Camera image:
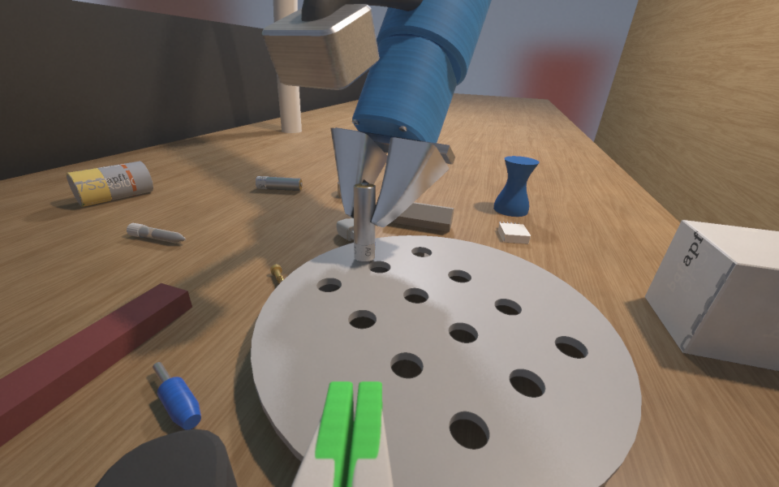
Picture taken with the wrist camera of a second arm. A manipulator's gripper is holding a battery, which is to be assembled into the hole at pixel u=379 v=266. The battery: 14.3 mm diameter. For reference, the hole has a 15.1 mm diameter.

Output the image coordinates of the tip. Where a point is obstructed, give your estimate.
[364, 257]
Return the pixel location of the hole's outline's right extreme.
[390, 267]
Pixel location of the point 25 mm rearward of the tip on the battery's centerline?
[364, 222]
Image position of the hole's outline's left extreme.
[368, 266]
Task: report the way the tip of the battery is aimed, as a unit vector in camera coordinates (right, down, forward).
[-0.03, 0.93, 0.35]
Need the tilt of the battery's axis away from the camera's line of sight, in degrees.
66
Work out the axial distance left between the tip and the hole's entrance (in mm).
2
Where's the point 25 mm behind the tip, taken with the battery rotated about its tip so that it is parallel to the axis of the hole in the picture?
[364, 224]
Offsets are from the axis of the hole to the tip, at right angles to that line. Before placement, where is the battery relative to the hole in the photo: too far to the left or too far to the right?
It's too far to the left.
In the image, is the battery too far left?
Yes
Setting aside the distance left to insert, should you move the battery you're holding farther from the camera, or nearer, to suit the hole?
Nearer
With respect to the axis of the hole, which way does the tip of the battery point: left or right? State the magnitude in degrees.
1 deg right
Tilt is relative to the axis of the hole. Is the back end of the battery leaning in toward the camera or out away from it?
away
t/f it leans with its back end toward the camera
false
